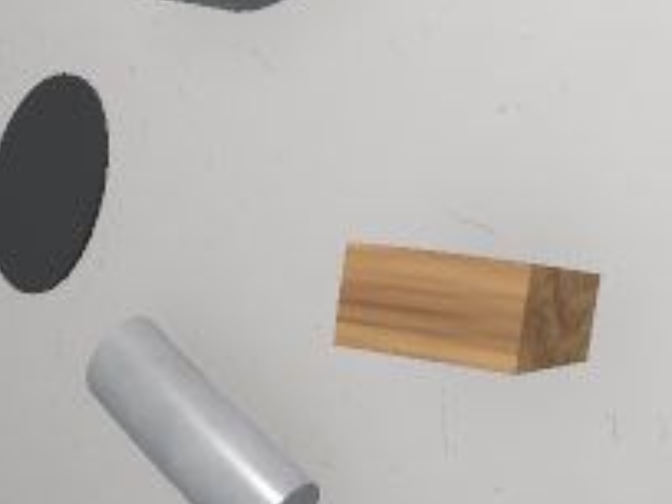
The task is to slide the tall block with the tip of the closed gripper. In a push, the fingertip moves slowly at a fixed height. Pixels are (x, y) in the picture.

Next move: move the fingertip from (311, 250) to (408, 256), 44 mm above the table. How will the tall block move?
It slides, and turns clockwise by about 10° (seen from above).
